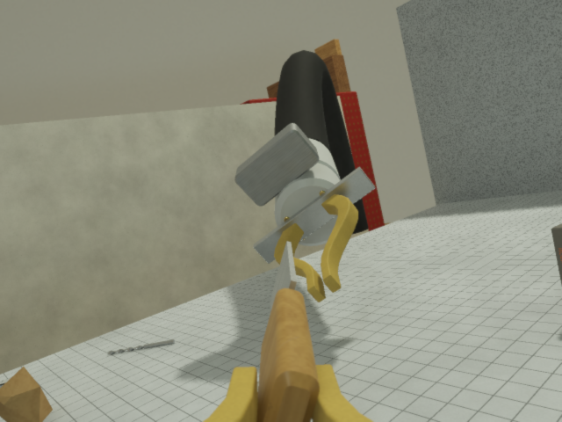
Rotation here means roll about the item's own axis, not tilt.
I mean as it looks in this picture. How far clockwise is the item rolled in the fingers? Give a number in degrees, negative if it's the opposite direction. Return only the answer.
17
